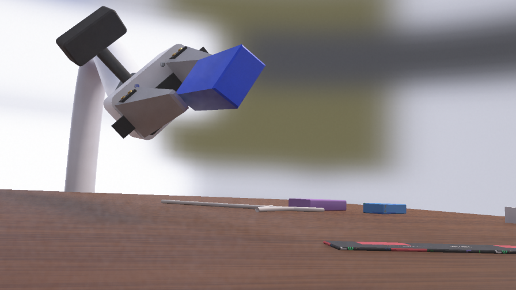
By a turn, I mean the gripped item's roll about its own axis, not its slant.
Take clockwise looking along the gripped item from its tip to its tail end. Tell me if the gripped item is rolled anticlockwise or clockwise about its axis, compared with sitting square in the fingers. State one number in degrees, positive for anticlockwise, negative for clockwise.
13
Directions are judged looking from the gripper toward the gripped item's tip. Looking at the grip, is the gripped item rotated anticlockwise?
no
